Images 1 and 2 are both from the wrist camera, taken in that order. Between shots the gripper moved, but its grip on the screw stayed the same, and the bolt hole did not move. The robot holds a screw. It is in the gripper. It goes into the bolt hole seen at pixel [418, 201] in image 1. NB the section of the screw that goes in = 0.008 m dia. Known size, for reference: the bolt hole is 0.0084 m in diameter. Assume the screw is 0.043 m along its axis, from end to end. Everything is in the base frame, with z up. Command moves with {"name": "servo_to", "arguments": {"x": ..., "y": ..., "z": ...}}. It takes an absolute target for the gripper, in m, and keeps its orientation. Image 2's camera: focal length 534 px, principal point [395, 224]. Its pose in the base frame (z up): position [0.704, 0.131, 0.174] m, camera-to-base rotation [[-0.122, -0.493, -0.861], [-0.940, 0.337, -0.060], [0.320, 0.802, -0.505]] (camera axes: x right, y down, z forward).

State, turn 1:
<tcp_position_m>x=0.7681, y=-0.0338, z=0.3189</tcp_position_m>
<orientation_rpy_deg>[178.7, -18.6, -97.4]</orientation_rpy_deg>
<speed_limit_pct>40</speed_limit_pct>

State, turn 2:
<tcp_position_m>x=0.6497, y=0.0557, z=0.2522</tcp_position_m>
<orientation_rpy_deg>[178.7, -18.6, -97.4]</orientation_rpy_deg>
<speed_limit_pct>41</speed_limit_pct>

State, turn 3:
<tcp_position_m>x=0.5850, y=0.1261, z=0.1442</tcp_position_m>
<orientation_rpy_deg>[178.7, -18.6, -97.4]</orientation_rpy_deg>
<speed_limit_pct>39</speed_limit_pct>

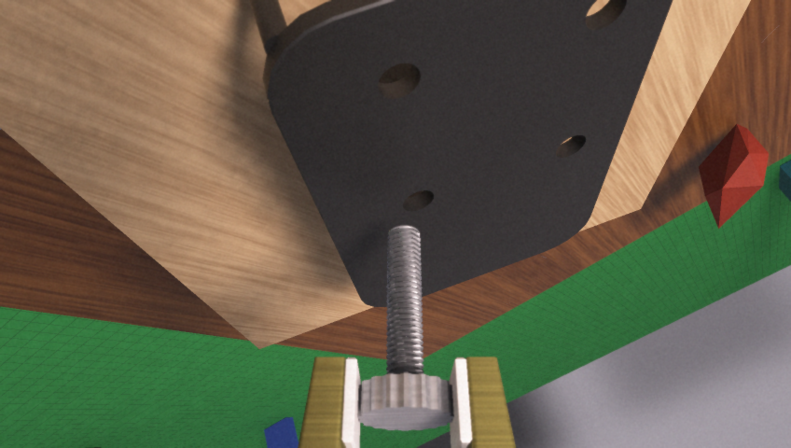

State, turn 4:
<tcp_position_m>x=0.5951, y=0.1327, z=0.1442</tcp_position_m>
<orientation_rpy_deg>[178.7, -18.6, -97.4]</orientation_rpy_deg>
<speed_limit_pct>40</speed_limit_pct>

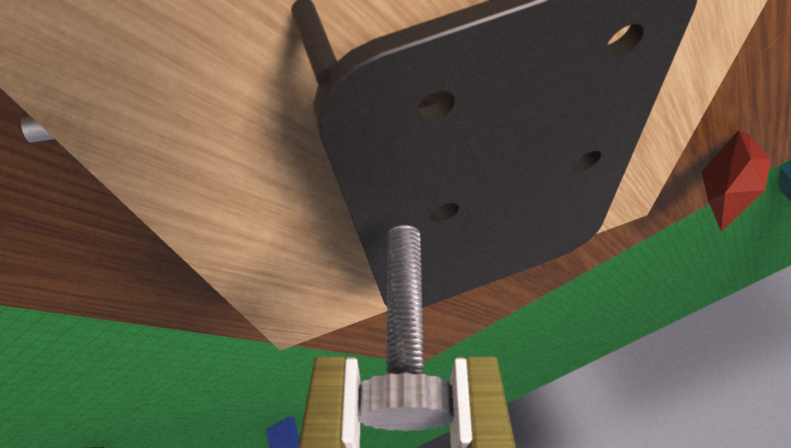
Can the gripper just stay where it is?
{"name": "servo_to", "arguments": {"x": 0.5951, "y": 0.1327, "z": 0.1442}}
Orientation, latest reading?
[178.7, -18.6, -97.4]
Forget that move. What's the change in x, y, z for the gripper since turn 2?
x=-0.0546, y=0.0770, z=-0.1080
